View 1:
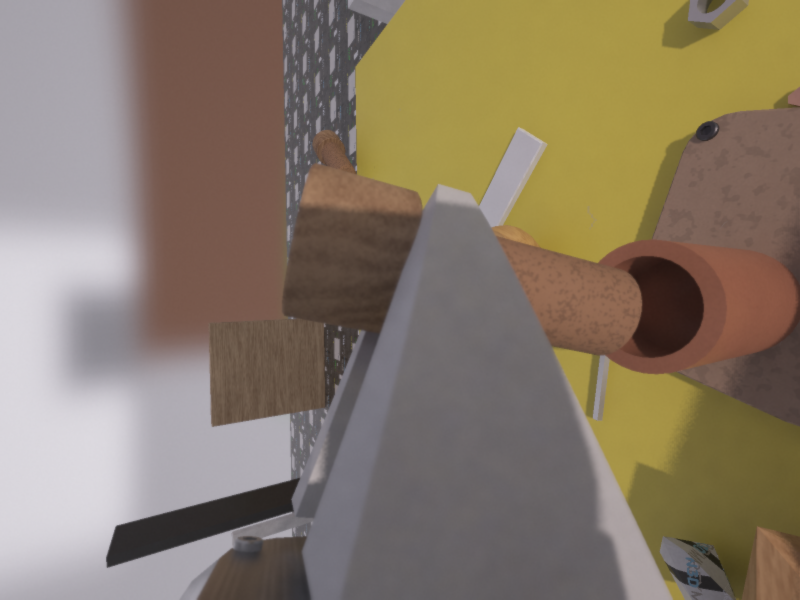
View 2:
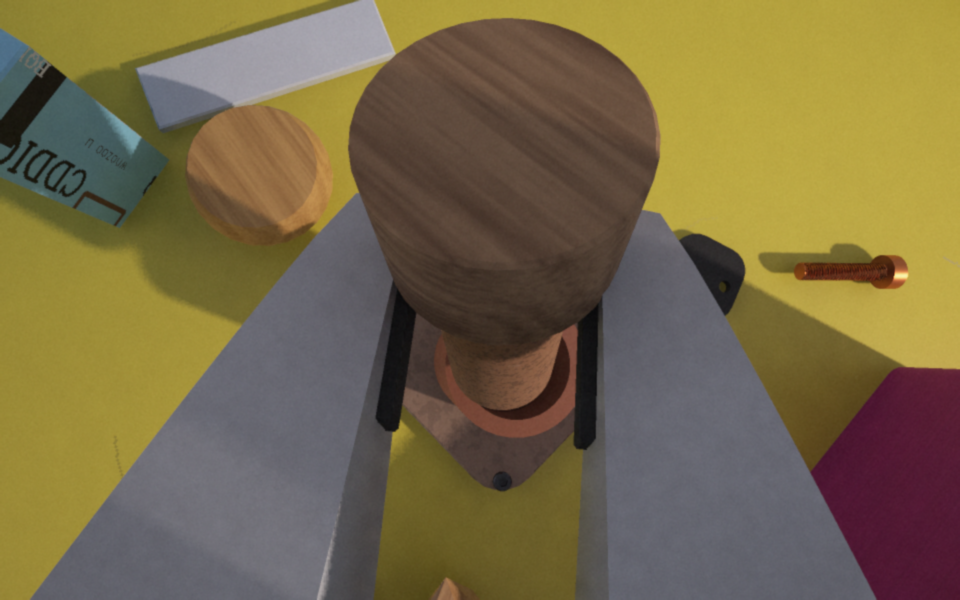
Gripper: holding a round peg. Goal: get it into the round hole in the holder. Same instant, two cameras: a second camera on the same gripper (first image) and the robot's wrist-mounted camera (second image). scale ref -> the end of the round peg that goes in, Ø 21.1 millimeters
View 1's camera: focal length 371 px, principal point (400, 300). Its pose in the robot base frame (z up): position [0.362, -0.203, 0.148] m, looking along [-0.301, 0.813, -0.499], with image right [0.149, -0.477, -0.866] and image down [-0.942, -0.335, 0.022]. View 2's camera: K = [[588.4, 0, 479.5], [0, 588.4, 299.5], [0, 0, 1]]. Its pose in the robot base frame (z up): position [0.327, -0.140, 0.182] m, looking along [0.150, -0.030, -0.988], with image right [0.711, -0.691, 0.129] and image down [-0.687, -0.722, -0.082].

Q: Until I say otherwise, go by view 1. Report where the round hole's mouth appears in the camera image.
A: (642, 306)
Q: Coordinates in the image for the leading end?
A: (609, 312)
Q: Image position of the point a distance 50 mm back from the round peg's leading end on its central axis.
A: (411, 266)
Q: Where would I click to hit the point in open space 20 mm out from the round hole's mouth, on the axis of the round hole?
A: (591, 309)
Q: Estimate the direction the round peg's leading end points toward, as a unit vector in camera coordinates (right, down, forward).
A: [0.95, 0.20, 0.23]
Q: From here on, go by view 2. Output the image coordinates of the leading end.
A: (501, 362)
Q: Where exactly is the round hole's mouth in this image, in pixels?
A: (517, 364)
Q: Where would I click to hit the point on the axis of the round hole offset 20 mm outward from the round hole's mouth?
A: (537, 367)
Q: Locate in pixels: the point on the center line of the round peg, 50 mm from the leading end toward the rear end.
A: (502, 246)
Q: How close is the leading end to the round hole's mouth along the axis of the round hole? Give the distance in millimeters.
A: 6.3 mm
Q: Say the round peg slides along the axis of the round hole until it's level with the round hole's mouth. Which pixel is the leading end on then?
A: (496, 361)
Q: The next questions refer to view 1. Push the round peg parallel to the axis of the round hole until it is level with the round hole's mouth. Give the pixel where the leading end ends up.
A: (624, 311)
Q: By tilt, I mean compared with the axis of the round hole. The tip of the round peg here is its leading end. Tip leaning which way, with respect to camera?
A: Toward the camera.
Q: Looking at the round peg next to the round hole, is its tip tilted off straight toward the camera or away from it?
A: Its tip is tilted off toward the camera.
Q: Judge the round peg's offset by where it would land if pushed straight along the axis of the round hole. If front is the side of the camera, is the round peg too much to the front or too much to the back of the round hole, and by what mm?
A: Too much to the back, 4.5 mm.
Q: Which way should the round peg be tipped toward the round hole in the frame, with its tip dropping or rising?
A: rising
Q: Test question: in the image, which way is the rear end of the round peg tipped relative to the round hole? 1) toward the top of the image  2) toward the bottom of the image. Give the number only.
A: 1
